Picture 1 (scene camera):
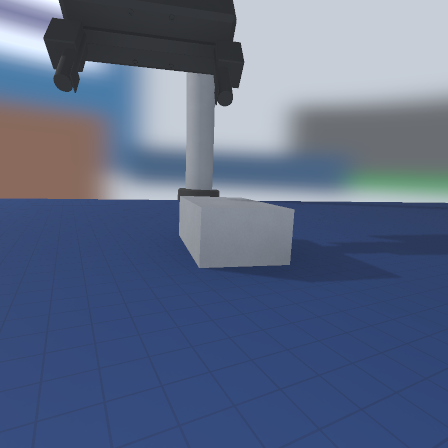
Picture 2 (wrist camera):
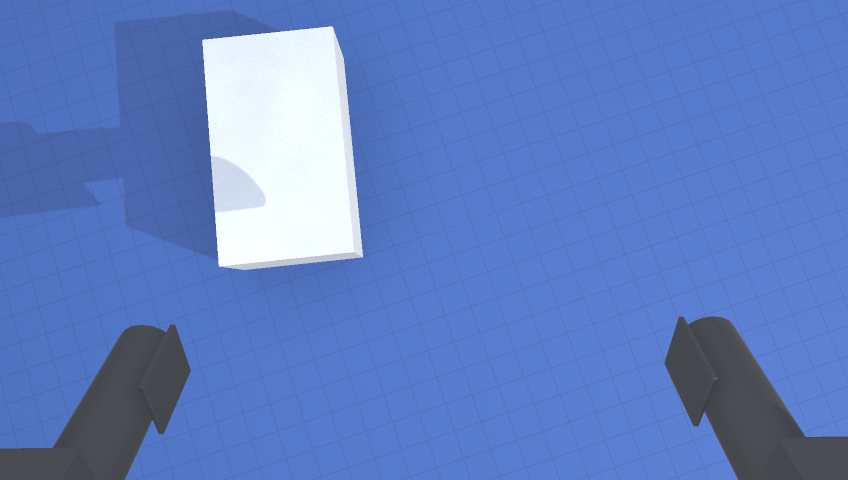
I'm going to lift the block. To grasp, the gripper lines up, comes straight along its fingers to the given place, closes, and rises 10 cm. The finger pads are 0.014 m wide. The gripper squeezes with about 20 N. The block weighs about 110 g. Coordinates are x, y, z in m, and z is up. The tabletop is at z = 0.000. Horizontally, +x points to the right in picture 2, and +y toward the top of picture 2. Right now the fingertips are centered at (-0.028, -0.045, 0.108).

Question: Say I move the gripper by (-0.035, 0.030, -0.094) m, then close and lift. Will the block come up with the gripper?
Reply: Yes

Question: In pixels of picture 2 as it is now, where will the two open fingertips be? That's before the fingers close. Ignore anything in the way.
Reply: (197, 247) and (476, 242)
